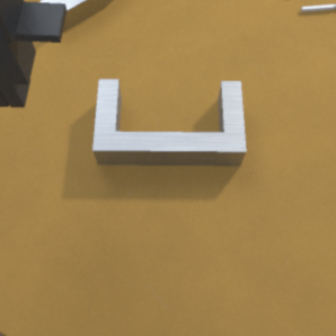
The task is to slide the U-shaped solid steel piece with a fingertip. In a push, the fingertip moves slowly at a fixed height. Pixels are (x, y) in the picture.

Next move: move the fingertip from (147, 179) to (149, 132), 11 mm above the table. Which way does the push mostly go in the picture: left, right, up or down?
up

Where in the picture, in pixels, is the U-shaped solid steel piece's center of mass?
(169, 133)

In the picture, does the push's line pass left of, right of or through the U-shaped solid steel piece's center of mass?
Left of it

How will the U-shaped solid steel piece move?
It slides, and turns clockwise by about 20° (seen from above).
